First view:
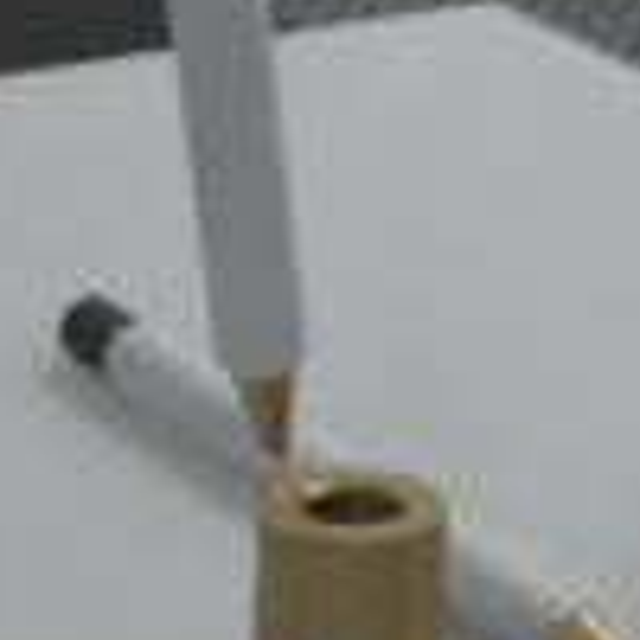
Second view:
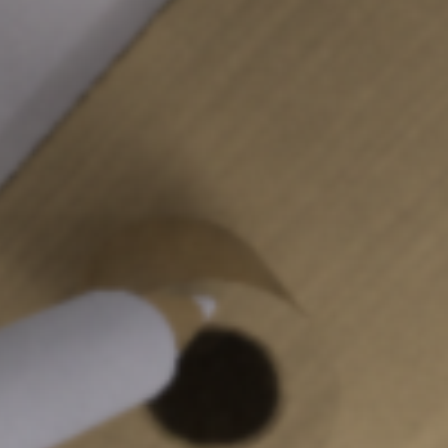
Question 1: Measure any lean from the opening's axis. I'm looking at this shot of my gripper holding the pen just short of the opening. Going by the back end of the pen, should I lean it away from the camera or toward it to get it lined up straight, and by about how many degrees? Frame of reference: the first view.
Away from the camera, 25°
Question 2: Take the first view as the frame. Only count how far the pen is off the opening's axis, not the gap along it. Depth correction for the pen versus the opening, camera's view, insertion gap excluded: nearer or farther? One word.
nearer
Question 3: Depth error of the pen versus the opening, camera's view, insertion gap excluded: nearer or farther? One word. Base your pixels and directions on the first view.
farther
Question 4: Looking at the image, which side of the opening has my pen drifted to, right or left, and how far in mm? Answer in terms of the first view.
Left, 7.0 mm
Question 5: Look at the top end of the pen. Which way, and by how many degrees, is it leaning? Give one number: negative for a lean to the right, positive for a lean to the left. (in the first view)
+6°
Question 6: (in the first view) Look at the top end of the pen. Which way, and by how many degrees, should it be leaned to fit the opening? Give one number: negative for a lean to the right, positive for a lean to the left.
-6°
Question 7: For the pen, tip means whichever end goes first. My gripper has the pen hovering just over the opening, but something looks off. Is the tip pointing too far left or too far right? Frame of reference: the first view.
Too far right.
